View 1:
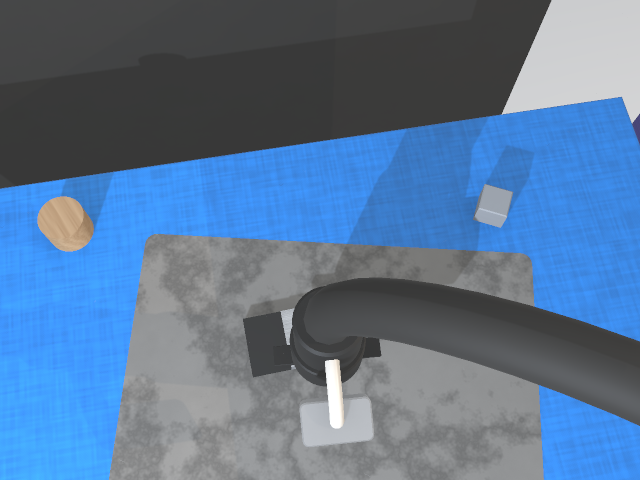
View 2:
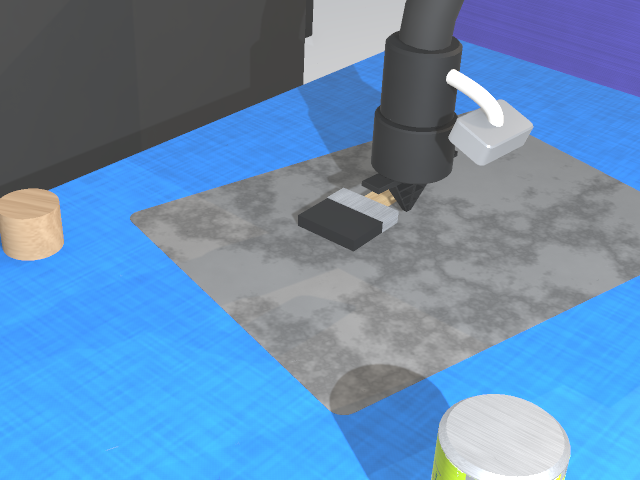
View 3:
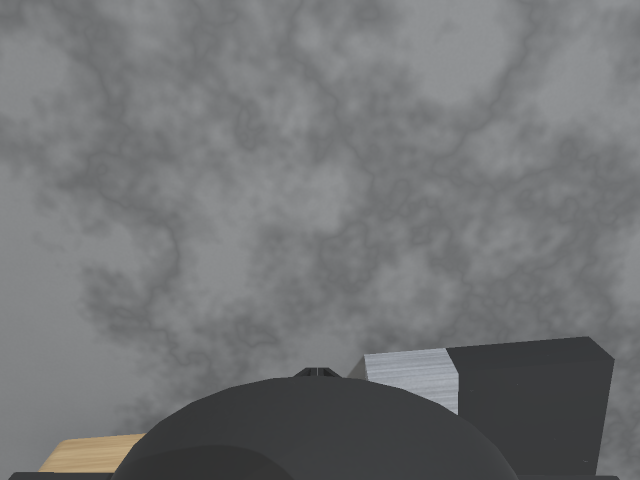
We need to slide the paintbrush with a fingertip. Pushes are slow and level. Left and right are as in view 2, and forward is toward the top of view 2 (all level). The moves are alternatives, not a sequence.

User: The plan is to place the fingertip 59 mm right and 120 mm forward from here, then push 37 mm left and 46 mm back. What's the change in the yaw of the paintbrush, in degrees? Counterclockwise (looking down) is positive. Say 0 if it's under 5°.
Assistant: 0

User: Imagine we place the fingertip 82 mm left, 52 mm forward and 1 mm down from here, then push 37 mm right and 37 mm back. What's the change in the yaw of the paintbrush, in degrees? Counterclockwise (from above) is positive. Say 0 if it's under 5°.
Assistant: 0

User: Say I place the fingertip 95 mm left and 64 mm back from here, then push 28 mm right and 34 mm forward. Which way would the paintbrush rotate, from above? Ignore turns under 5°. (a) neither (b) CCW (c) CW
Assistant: a
